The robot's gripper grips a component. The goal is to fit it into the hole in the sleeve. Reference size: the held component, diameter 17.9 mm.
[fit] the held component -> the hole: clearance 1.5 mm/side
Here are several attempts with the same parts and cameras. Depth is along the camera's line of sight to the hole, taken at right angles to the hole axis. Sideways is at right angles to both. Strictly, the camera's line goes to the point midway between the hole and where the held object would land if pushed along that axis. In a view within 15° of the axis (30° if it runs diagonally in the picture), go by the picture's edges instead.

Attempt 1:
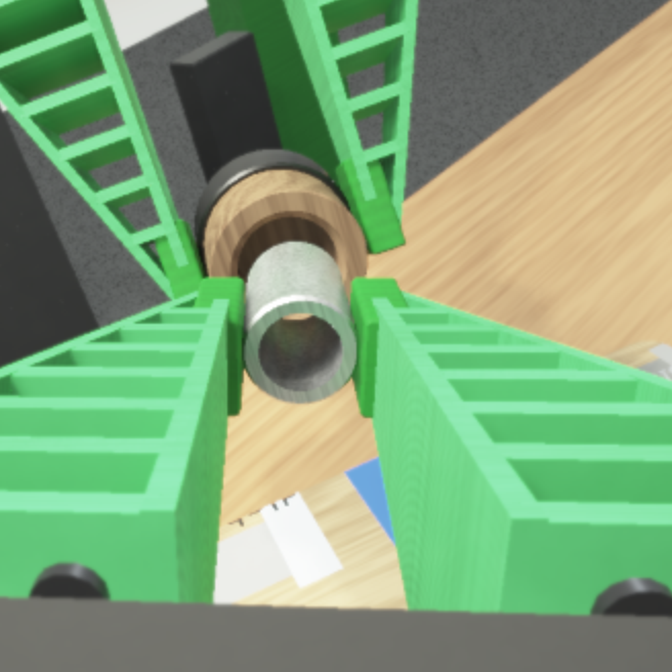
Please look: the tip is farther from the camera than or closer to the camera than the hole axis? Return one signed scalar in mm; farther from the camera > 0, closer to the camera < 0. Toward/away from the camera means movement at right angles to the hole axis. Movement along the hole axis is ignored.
-2.4
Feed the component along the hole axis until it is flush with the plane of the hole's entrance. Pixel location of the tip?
(282, 259)

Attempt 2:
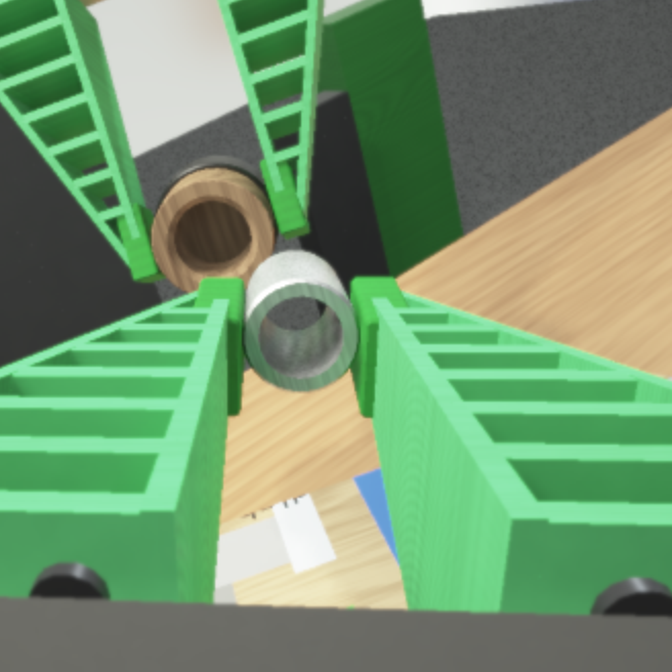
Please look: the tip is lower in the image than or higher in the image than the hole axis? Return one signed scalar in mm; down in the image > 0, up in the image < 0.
-6.1
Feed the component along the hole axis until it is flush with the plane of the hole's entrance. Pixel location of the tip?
(287, 219)

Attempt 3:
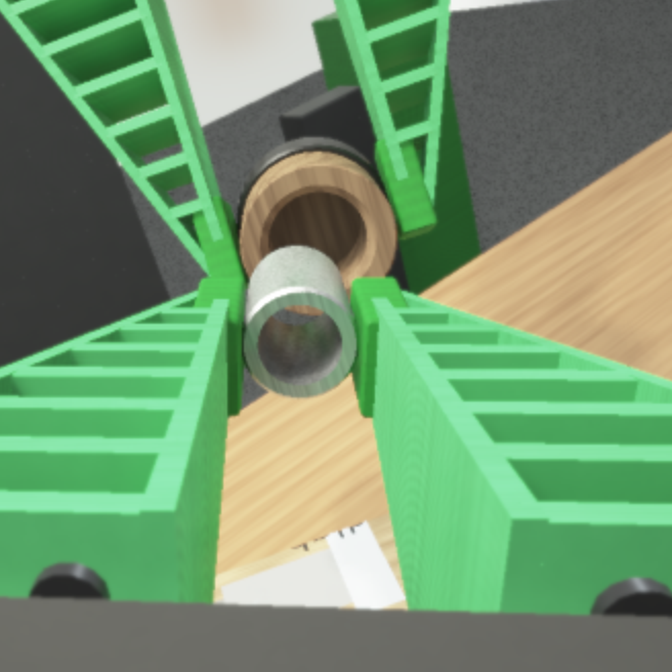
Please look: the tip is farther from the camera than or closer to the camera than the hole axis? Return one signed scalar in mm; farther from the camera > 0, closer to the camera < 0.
2.9
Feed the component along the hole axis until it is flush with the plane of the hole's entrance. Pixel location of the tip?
(292, 260)

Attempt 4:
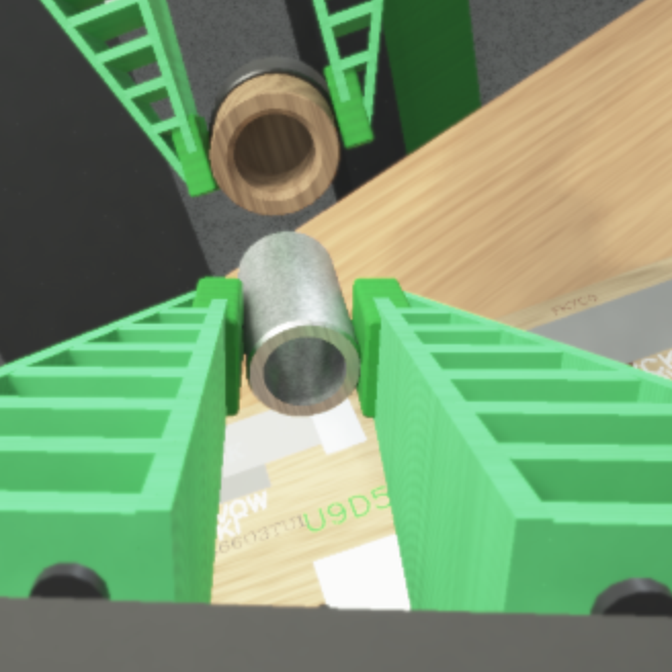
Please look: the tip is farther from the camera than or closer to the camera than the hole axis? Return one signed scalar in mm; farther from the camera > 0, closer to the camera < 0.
-0.2
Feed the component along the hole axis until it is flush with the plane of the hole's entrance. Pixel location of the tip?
(281, 155)

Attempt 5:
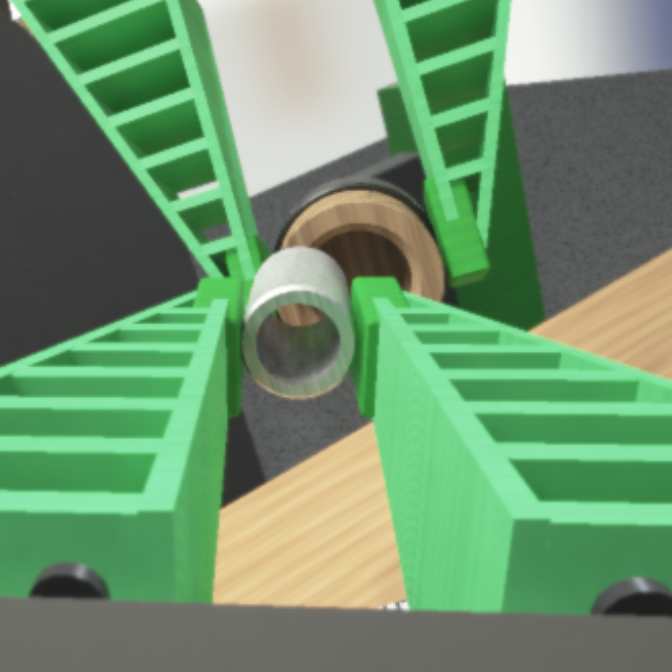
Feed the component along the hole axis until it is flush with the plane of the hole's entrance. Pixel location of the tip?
(301, 283)

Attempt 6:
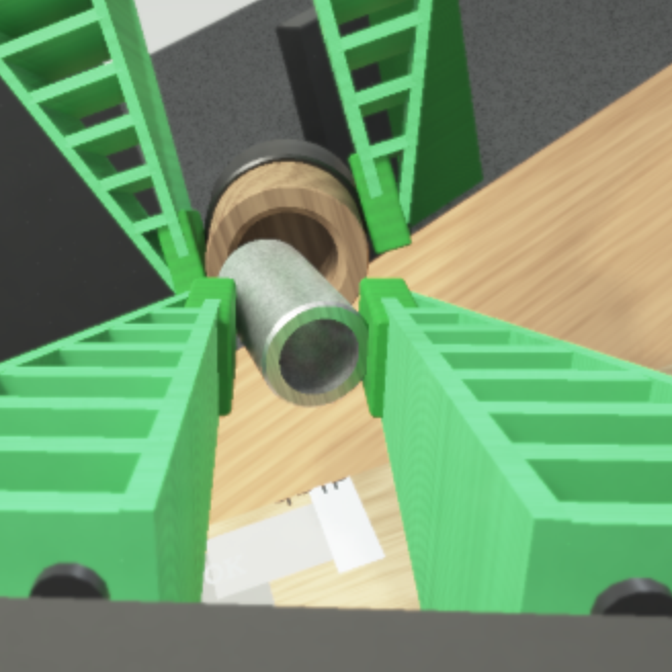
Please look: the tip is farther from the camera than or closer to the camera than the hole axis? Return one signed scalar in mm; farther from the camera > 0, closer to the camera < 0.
-1.7
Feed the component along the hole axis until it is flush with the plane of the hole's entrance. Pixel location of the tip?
(263, 257)

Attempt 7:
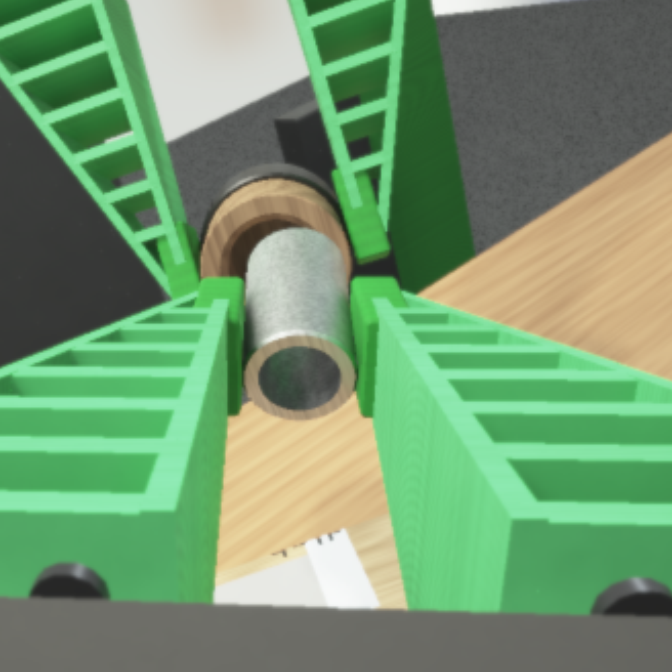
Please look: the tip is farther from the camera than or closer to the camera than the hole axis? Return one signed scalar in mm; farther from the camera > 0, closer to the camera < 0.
-7.1
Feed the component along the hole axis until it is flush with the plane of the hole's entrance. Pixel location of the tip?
(292, 235)

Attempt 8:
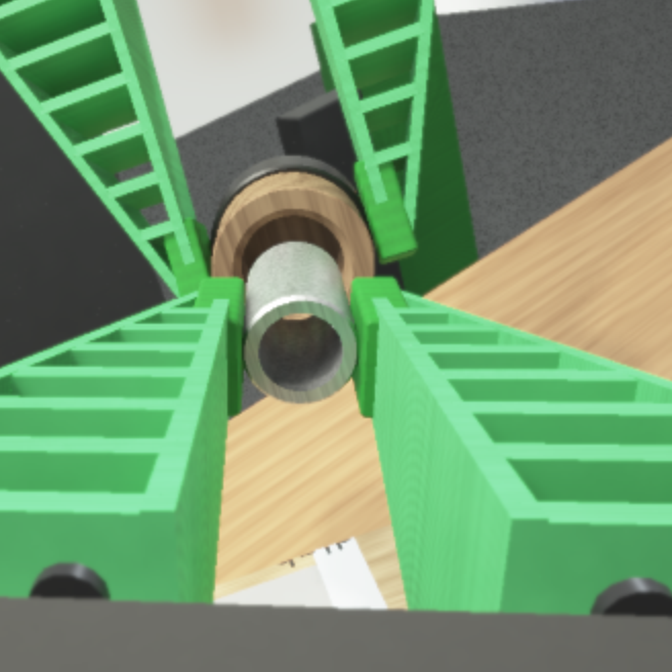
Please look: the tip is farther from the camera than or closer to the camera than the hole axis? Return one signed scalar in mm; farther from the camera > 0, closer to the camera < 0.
0.0
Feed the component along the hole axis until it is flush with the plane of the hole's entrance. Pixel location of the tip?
(292, 268)
